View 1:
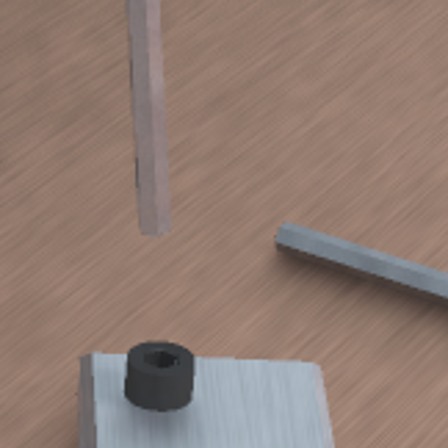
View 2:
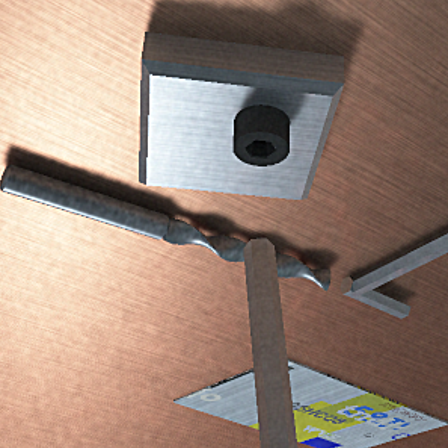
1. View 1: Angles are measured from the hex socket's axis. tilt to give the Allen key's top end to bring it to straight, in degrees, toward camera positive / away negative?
+5°

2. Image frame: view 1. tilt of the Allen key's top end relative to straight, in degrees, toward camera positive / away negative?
-5°

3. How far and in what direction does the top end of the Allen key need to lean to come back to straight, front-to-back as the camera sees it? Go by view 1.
5° toward the camera

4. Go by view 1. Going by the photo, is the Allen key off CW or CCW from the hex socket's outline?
It's off 9° CCW.

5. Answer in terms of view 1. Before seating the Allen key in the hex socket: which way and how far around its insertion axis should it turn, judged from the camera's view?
clockwise 9°

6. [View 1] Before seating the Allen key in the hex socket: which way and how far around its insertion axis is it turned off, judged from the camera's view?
counterclockwise 9°

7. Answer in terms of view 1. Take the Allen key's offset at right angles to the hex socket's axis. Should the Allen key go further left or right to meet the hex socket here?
right

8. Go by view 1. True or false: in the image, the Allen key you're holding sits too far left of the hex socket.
True

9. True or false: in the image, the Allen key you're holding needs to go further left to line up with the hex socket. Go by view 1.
False

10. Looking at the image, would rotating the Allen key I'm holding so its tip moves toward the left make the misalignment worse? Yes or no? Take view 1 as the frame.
No
